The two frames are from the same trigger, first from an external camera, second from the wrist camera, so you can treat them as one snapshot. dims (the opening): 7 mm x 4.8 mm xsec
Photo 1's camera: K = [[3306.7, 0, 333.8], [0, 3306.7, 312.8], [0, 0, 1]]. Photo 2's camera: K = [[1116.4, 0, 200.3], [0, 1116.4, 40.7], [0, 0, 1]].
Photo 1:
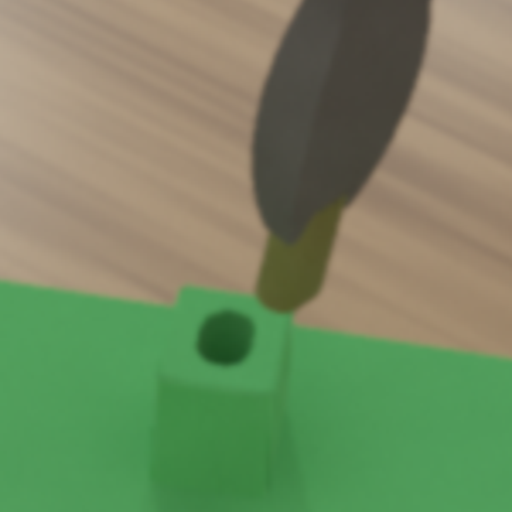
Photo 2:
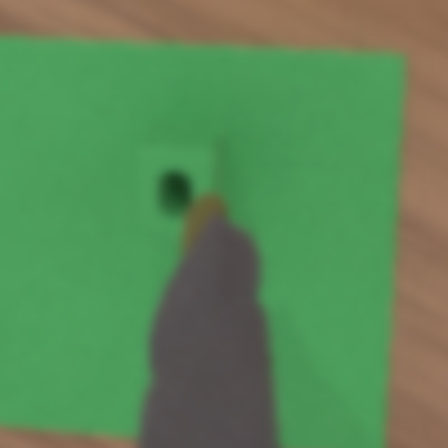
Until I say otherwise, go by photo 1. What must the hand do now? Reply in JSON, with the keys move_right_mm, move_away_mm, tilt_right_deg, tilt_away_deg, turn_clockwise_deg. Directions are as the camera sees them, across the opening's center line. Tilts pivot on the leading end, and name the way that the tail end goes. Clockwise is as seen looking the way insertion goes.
{"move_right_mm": -4.9, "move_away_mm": 0.5, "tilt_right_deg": -7, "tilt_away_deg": 1, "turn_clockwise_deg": -32}
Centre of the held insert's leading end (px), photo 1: (287, 290)
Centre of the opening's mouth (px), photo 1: (226, 337)
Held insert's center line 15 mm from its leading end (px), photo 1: (321, 159)
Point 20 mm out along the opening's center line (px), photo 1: (238, 158)
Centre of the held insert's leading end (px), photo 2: (205, 215)
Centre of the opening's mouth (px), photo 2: (174, 195)
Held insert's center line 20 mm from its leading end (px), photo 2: (204, 289)
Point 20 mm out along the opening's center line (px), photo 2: (146, 259)
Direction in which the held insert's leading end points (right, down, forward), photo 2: [0.01, -0.25, 0.97]
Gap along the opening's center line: 6.4 mm
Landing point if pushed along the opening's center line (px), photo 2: (211, 196)
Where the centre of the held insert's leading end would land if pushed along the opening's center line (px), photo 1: (283, 345)
